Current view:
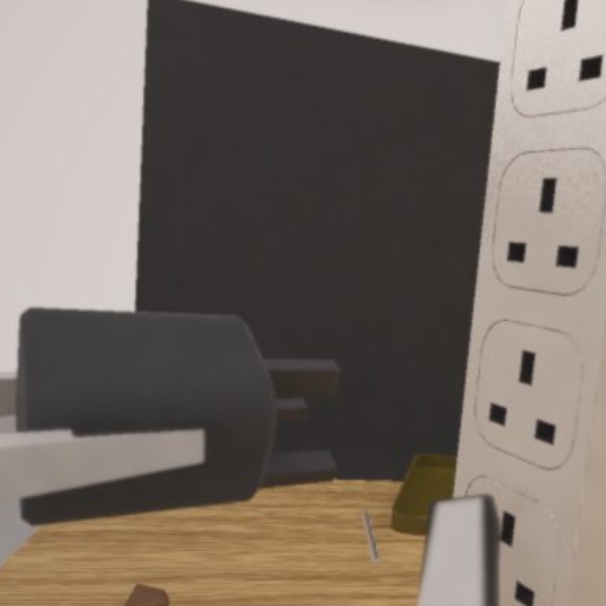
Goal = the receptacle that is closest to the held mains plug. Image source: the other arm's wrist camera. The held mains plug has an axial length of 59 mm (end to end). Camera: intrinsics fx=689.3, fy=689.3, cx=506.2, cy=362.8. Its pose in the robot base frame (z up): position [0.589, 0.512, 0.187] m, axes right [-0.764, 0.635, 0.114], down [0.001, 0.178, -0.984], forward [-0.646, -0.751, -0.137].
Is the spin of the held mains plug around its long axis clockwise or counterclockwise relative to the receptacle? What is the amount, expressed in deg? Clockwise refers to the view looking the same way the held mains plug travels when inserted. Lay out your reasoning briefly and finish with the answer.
Across its leading end, its midline runs from (315, 440) to (339, 364)
Matched to the receptacle, that would run from (323, 450) to (330, 356)
So it's rolled about 26° clockwise
Answer: 26° clockwise

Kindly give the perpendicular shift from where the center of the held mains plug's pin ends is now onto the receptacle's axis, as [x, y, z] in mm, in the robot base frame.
[0.0, -3.2, 0.3]

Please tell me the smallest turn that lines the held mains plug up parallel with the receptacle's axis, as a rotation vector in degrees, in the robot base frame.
[0, 0, 3]

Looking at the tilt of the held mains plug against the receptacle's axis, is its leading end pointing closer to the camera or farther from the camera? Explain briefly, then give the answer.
Leading end at (326, 403)
50 mm back along its center line: (79, 412)
If it were straight, that would be at (81, 414)
The difference has a component of 2.1 px farther from the camera
At about 0.91 px/mm, that's 2.1 / 0.91 = 2.3 mm
Its back end leans asin(2.3 / 50) = 3° that way, so its leading end points closer to the camera
Answer: Closer

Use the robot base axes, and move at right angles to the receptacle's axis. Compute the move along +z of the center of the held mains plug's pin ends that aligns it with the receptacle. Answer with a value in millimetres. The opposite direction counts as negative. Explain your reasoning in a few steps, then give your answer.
Move down in the image ≈ -1.1 mm, along [0.00, 0.24, -0.97]
Move farther from the camera ≈ 3.1 mm, along [0.00, -0.97, -0.24]
z: -1.1 × -0.97 + 3.1 × -0.24 = 0.3 mm
Answer: 0.3

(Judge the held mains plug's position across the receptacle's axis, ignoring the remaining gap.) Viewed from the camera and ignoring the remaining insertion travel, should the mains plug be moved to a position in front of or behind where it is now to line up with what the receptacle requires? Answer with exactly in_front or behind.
behind

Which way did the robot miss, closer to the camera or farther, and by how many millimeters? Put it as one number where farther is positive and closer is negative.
-3.1 mm

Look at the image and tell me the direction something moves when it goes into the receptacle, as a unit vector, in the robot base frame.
[-1.00, 0.00, 0.00]
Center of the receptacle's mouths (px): (524, 392)
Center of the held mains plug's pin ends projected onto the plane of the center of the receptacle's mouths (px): (531, 395)
